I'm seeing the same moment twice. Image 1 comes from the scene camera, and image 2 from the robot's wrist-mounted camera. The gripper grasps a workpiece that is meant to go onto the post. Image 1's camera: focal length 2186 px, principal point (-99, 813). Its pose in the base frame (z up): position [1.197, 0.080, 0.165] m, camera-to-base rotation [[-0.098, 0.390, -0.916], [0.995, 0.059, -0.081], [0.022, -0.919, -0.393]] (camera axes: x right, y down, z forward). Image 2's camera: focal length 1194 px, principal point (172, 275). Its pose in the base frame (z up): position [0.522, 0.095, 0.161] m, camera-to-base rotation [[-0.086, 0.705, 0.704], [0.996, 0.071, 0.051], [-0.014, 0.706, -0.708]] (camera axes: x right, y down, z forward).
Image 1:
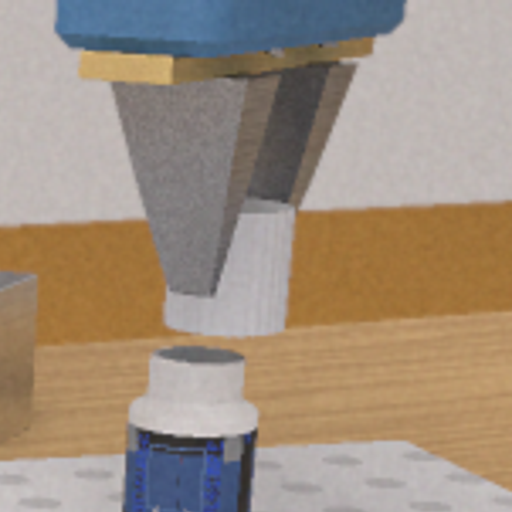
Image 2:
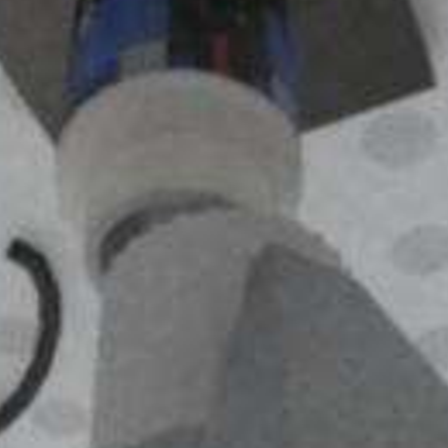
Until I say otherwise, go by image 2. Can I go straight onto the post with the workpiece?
No. Shift the workpiece 6 mm to the left. Then guide it straight on.
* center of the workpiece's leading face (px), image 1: (224, 325)
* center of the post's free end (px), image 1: (198, 355)
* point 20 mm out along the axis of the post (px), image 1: (203, 276)
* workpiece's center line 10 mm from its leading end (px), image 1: (227, 285)
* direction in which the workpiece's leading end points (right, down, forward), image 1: [-0.02, 0.92, 0.39]
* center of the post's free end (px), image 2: (177, 261)
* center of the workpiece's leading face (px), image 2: (227, 302)
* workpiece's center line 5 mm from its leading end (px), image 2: (228, 333)
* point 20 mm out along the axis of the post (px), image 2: (175, 383)
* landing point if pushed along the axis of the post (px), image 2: (226, 258)
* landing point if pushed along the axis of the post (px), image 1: (221, 355)
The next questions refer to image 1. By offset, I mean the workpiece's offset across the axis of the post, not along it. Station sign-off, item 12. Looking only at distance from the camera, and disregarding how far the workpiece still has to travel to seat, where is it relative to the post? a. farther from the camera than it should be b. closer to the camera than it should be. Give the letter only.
a
